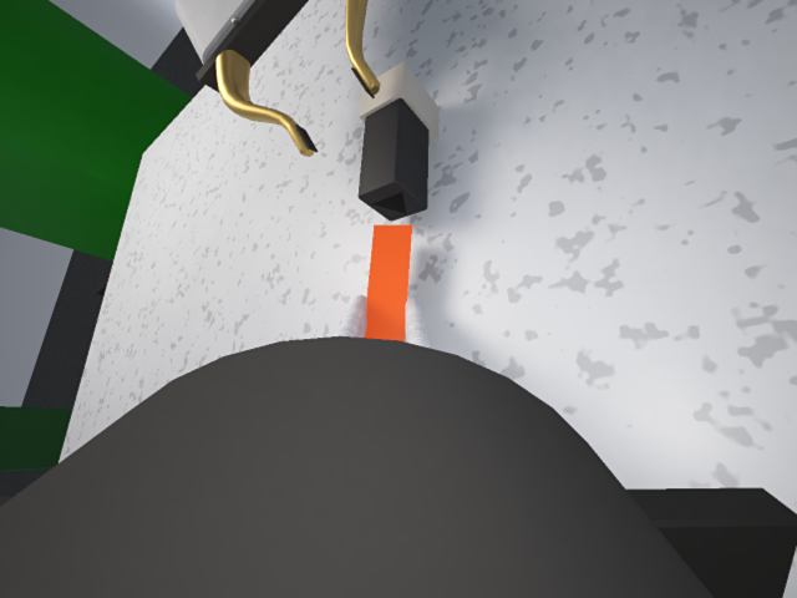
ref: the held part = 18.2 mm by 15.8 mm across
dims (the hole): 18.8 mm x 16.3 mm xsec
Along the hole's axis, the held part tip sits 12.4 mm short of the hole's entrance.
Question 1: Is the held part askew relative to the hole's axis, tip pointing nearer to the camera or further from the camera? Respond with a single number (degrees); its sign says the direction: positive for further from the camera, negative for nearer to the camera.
-6

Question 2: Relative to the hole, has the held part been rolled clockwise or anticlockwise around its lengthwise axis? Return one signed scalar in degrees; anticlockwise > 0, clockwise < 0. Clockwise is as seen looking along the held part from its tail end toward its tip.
-25

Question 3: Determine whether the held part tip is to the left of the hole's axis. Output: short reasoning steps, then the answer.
Tip at [395, 229], hole at [393, 203]
Gap along the axis ≈ 12.4 mm
Pushed straight in, it lands at [396, 206]
Its miss has a component of 3.5 px to the right
Scale that way ≈ 2.08 px/mm
Offset = 3.5 / 2.08 = 1.7 mm
So: no

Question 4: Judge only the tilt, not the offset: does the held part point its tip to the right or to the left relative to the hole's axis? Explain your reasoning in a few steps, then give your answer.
Tip at [395, 229]
50 mm back along its center line: [386, 335]
If it were straight, that would be at [389, 333]
The difference has a component of 3.1 px to the left
At about 2.31 px/mm, that's 3.1 / 2.31 = 1.3 mm
Its tail end leans asin(1.3 / 50) = 1° that way, so its tip points to the right
So: right

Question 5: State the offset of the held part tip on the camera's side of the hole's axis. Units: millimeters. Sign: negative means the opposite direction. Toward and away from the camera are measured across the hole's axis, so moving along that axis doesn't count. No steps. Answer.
-2.5

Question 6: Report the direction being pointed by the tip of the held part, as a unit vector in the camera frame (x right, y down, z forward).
[0.07, -0.97, 0.25]
